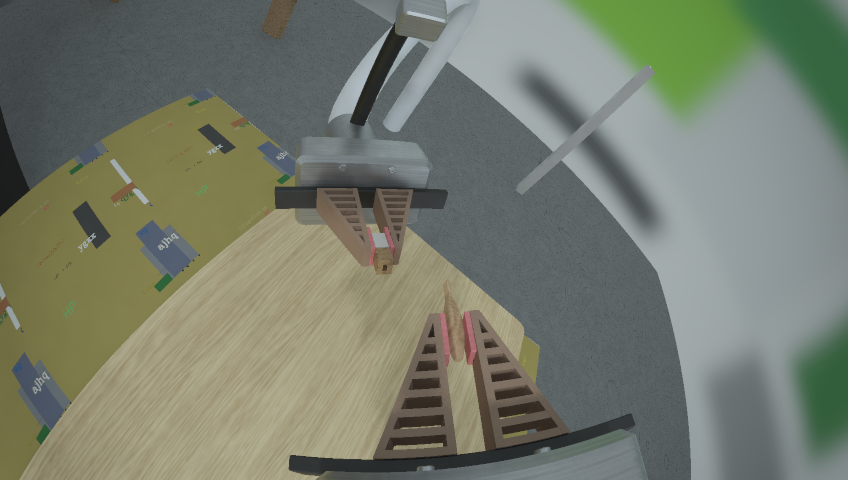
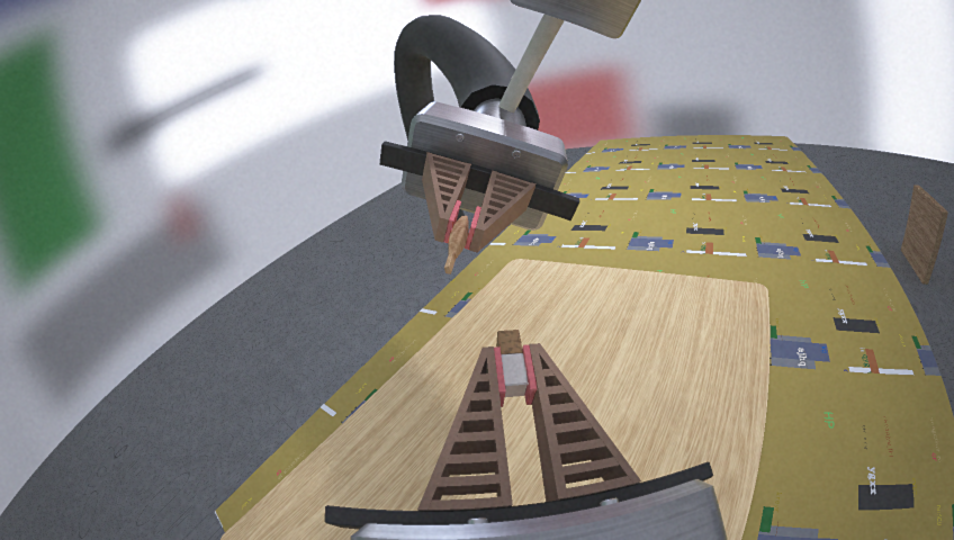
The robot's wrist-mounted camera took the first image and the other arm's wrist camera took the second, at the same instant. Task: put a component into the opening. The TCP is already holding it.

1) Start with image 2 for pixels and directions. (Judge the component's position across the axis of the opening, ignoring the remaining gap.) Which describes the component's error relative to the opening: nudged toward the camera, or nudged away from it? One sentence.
It's nudged toward the camera.

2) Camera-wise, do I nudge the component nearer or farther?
farther

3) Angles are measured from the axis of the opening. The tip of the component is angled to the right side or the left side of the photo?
It is angled to the left side.

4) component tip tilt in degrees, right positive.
-12

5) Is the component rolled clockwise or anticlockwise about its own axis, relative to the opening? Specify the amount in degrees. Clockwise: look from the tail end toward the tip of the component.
Hard to tell from this view: somewhere between 37° clockwise and 3° anticlockwise. I'd look again from closer, or from another side.

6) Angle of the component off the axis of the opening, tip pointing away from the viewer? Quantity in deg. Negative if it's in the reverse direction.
-5

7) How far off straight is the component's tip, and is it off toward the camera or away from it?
5°, toward the camera
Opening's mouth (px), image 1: (385, 268)
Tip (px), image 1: (446, 282)
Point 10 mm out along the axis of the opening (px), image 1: (389, 281)
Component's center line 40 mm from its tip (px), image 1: (458, 358)
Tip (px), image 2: (447, 270)
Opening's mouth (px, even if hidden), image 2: (507, 337)
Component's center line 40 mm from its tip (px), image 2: (464, 219)
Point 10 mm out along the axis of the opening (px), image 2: (504, 317)
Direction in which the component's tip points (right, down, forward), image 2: [-0.15, 0.64, -0.75]
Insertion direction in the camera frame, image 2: [0.07, 0.70, -0.71]
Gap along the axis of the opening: 26 mm
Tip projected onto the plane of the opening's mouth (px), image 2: (448, 319)
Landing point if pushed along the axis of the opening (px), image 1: (429, 247)
